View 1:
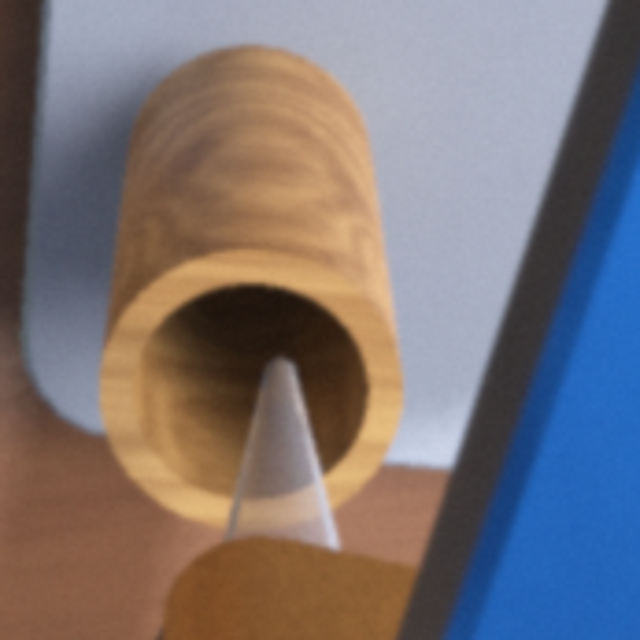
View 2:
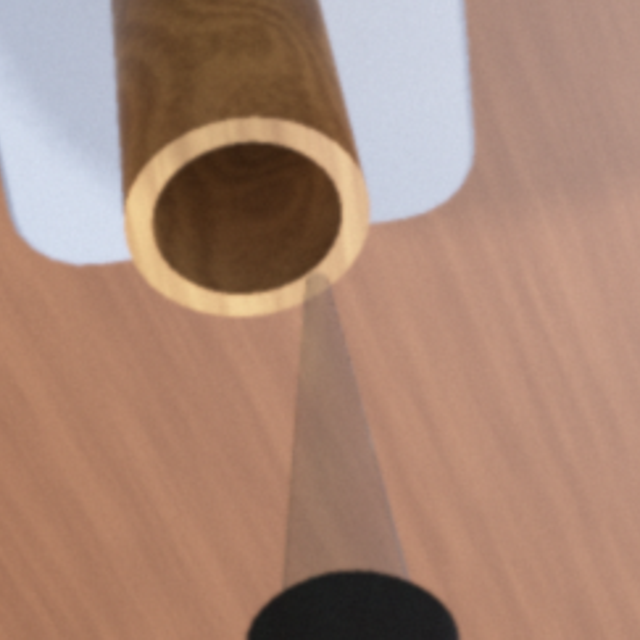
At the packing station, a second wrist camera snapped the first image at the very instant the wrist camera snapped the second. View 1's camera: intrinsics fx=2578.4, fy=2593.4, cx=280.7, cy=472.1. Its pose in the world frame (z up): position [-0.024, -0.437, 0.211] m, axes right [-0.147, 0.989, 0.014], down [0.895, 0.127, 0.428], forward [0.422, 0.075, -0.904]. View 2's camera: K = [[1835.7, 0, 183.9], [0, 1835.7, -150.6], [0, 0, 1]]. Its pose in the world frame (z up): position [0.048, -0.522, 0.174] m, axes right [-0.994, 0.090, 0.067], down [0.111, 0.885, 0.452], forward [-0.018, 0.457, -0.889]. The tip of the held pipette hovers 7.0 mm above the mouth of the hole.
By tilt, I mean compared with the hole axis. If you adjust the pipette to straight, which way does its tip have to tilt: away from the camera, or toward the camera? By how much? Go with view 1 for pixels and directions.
Away from the camera, 4 degrees

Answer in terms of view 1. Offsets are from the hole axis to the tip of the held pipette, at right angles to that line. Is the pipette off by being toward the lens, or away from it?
Toward the lens, 4 mm.

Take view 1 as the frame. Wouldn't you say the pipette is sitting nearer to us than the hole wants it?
Yes

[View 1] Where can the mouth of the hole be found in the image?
(251, 393)

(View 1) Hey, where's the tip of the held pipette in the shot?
(280, 372)

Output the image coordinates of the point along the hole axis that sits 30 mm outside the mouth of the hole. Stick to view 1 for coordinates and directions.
(253, 613)

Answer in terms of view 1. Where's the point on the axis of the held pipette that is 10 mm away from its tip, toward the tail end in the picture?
(279, 449)

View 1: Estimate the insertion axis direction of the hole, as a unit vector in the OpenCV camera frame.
[-0.01, -0.43, 0.90]

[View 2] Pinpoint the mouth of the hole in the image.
(247, 219)

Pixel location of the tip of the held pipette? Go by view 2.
(317, 280)

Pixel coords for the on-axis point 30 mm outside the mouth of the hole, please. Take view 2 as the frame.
(291, 506)

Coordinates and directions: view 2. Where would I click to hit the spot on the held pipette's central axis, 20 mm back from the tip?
(335, 476)

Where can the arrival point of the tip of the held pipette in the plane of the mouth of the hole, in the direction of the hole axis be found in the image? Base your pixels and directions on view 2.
(306, 224)

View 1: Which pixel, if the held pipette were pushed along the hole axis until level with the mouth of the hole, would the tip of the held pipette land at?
(278, 329)
